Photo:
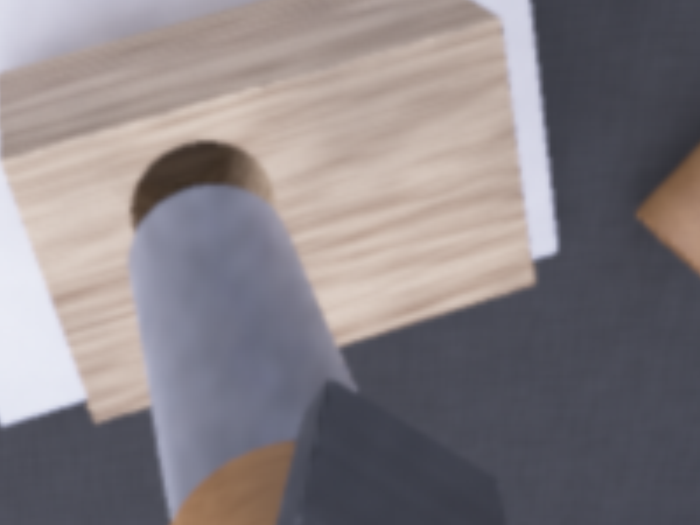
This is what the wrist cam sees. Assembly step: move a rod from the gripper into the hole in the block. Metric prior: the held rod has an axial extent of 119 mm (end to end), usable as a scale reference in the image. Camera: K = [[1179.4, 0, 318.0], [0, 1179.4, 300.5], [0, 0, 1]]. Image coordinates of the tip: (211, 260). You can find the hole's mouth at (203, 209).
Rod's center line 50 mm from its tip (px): (263, 436)
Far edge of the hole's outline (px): (228, 269)
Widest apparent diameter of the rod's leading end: 165 px
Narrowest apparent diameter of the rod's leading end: 142 px
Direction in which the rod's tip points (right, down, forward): [-0.22, -0.51, 0.84]
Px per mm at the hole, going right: 4.9
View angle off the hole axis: 24.4°
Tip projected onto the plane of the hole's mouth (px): (175, 173)
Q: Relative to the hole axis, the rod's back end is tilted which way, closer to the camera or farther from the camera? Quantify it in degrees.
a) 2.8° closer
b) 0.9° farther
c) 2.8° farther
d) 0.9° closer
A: c
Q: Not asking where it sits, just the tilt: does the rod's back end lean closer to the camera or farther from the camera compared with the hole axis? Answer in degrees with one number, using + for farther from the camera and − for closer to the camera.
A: +2.8
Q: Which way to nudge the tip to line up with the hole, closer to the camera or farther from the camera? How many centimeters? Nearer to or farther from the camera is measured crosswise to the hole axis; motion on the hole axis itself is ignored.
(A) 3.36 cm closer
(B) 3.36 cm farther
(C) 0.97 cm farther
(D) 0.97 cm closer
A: C
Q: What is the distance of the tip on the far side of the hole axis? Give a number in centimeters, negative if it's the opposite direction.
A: -0.97
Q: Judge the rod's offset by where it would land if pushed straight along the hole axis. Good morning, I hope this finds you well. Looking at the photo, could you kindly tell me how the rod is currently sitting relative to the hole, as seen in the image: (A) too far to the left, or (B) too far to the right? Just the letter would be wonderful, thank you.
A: A
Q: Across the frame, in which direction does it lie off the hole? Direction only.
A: left
